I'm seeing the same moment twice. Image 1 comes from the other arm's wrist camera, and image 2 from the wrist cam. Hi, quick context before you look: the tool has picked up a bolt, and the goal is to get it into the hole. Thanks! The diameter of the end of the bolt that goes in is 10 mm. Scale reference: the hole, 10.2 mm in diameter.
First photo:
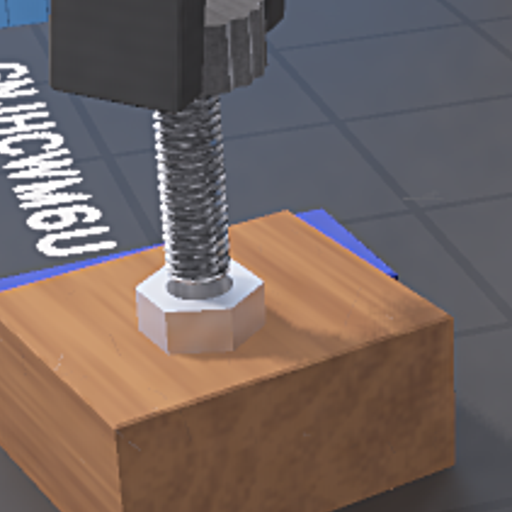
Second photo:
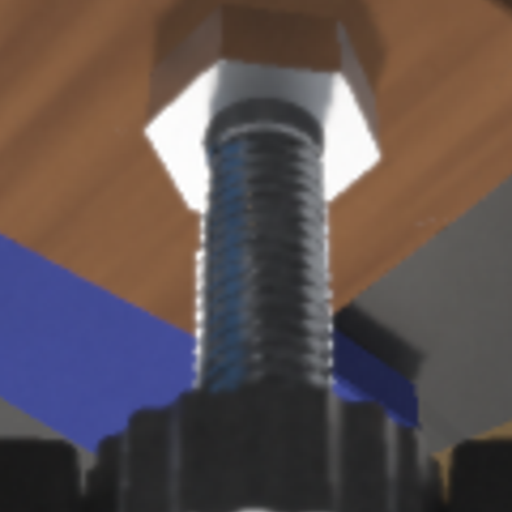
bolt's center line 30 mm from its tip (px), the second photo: (264,468)
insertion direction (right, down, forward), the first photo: [0.04, 0.91, 0.40]
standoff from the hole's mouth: 2 mm
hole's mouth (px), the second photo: (263,144)
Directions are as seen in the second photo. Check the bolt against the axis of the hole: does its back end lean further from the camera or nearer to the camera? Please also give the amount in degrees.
further, 0.1°
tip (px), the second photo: (263,163)
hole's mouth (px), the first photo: (199,285)
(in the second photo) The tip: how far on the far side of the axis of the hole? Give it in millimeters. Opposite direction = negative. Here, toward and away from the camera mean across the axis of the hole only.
0
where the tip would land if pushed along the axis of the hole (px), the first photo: (199,285)
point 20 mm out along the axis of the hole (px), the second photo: (263,332)
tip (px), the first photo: (198,271)
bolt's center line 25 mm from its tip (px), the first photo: (187,114)
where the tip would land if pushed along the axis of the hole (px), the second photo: (263,143)
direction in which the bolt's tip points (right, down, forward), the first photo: [0.04, 0.91, 0.40]
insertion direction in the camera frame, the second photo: [0.00, -0.60, 0.80]
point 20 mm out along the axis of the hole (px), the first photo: (190,161)
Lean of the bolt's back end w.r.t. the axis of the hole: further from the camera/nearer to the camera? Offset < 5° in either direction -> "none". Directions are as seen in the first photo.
none
